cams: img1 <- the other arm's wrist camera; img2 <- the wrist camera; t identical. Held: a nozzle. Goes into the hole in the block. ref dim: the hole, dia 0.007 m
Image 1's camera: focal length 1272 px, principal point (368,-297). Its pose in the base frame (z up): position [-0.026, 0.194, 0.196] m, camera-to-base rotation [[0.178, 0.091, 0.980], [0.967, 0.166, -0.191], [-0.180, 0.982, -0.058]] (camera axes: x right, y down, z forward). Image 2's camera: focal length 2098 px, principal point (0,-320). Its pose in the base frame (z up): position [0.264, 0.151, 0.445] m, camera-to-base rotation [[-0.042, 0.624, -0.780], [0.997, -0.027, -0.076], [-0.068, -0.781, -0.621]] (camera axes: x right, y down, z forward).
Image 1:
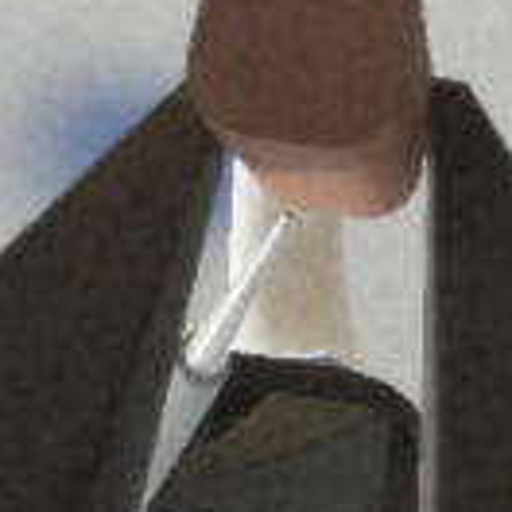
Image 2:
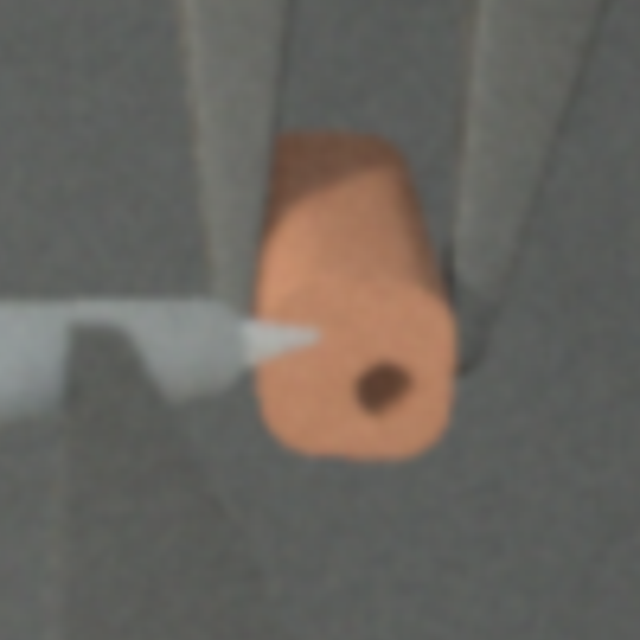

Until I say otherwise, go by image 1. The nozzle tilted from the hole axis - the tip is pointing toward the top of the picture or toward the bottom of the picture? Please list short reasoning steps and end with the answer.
Tip at (288,214)
50 mm back along its center line: (182,395)
If it were straight, that would be at (331,267)
The difference has a component of 132.3 px toward the bottom of the picture
At about 7.25 px/mm, that's 132.3 / 7.25 = 18.2 mm
Its tail end leans asin(18.2 / 50) = 21° that way, so its tip points toward the top of the picture
Answer: Up

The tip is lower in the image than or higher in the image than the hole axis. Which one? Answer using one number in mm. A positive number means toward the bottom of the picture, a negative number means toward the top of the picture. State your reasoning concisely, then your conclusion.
Tip at (288,214), hole at (373,104)
Gap along the axis ≈ 11.2 mm
Pushed straight in, it lands at (276,199)
Its miss has a component of 93.1 px toward the bottom of the picture
Scale that way ≈ 8.68 px/mm
Offset = 93.1 / 8.68 = 10.7 mm
Answer: 10.7

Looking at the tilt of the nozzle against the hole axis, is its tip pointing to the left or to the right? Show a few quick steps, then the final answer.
Tip at (288,214)
50 mm back along its center line: (182,395)
If it were straight, that would be at (331,267)
The difference has a component of 135.3 px to the left
At about 6.51 px/mm, that's 135.3 / 6.51 = 20.8 mm
Its tail end leans asin(20.8 / 50) = 25° that way, so its tip points to the right
Answer: Right

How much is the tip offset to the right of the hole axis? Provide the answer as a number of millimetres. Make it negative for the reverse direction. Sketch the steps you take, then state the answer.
Tip at (288,214), hole at (373,104)
Gap along the axis ≈ 11.2 mm
Pushed straight in, it lands at (276,199)
Its miss has a component of 95.5 px to the left
Scale that way ≈ 8.36 px/mm
Offset = 95.5 / 8.36 = 11.4 mm
Answer: -11.4

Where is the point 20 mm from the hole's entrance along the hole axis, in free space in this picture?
(384,140)

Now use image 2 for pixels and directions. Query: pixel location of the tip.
(315,336)

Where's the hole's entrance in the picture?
(385,390)

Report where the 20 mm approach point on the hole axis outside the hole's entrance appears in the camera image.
(407,498)

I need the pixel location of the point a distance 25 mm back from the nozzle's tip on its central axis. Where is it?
(246,342)

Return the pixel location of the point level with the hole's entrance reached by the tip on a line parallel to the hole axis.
(307,283)

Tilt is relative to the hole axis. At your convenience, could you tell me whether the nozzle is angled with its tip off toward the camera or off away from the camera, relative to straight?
Away

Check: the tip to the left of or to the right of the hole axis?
Left

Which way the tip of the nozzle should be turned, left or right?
It should be turned to the left.

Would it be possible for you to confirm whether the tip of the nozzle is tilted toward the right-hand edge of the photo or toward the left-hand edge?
It is tilted toward the right-hand edge.
